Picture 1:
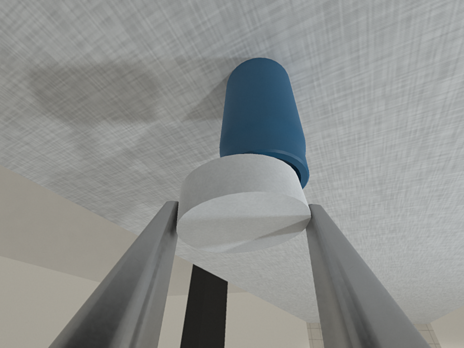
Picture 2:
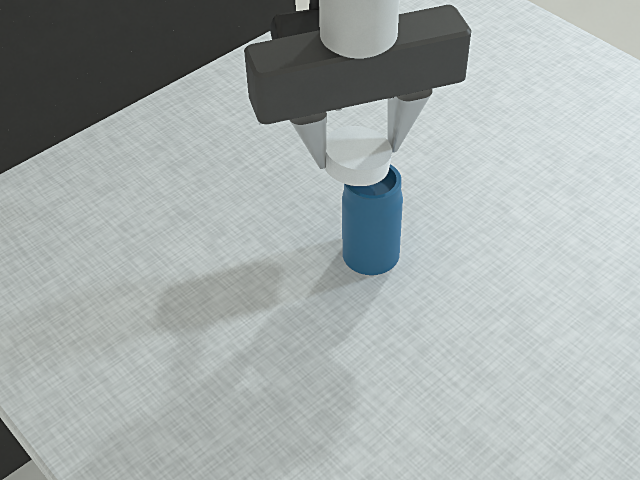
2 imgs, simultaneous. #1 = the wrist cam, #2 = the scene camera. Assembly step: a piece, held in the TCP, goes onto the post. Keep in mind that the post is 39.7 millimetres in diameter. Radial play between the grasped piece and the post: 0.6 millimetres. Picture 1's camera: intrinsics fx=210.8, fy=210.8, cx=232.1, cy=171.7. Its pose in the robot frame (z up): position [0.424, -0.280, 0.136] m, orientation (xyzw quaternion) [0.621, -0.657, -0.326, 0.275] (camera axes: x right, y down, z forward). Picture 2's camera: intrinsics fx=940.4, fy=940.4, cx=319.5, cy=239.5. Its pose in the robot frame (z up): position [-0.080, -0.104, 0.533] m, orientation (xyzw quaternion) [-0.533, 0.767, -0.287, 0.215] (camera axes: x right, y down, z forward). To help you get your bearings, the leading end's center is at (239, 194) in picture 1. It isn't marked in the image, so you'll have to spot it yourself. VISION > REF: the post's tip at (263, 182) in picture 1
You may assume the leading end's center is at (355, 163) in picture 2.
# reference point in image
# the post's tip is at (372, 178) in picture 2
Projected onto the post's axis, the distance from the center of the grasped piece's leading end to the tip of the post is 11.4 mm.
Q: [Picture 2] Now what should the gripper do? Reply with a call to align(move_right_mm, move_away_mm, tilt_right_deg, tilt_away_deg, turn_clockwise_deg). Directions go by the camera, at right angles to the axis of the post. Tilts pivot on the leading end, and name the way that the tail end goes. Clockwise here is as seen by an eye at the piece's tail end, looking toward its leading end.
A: align(12.0, -2.7, -7, -3, 0)
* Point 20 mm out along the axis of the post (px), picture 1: (266, 223)
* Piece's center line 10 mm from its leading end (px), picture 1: (242, 217)
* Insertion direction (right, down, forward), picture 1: [0.04, -0.77, 0.64]
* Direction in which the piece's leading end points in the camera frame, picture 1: [-0.09, -0.76, 0.64]
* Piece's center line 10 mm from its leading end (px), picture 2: (357, 152)
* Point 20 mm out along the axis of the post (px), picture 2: (373, 157)
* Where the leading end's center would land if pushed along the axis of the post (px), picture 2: (355, 175)
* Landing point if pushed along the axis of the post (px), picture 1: (240, 172)
